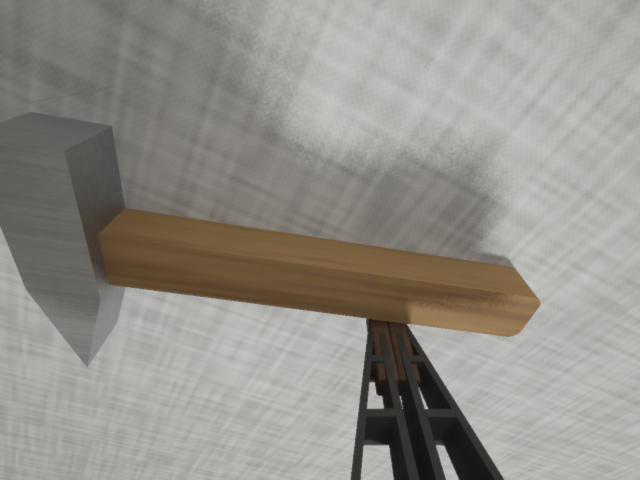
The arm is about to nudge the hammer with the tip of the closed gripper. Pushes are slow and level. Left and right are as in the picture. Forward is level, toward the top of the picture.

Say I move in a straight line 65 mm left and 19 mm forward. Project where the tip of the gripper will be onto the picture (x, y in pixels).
(222, 280)

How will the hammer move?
It slides along with almost no turn.

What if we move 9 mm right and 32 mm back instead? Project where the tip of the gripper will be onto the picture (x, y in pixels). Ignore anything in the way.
(395, 363)
